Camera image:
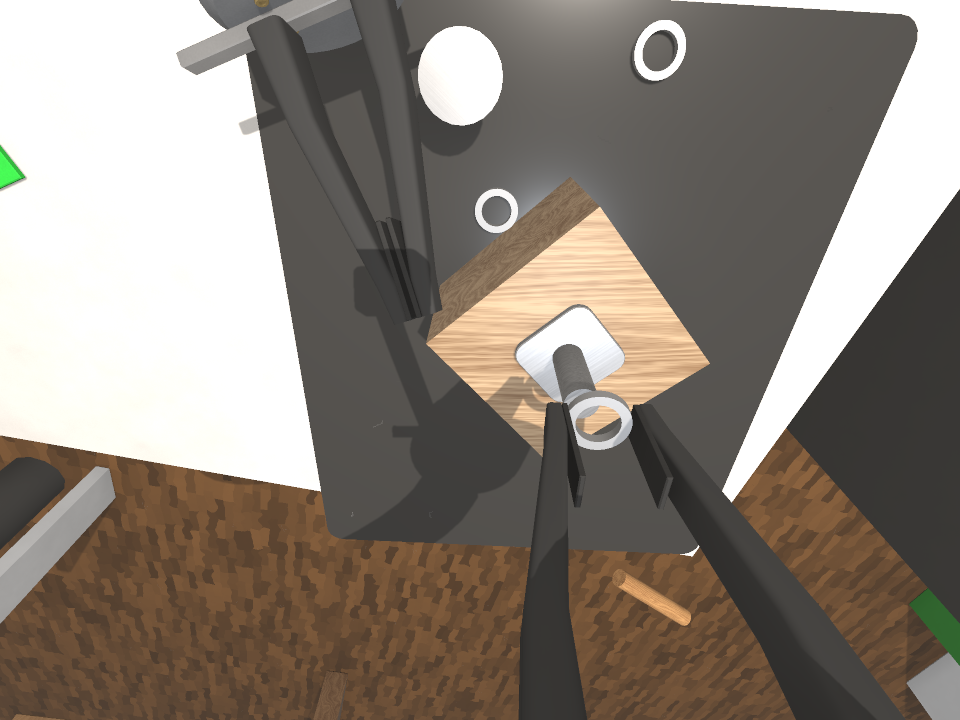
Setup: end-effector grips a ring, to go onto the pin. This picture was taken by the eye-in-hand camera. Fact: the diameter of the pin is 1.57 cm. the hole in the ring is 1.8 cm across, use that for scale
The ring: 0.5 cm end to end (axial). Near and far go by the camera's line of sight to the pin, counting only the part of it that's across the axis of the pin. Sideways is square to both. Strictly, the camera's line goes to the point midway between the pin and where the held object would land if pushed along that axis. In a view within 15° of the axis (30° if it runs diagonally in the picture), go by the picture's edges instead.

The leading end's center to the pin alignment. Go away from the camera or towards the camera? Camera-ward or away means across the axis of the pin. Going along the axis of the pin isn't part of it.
Away
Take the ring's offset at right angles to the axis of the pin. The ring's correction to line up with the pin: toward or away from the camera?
Away
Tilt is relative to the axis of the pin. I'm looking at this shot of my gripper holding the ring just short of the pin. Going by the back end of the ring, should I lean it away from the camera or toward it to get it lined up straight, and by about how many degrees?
Away from the camera, 3°
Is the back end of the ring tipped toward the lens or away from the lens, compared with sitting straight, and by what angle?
Toward the lens, 3°
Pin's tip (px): [581, 404]
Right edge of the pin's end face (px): [599, 398]
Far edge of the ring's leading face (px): [604, 441]
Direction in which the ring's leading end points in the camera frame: [0.11, -0.49, 0.86]
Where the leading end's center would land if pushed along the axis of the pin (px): [590, 397]
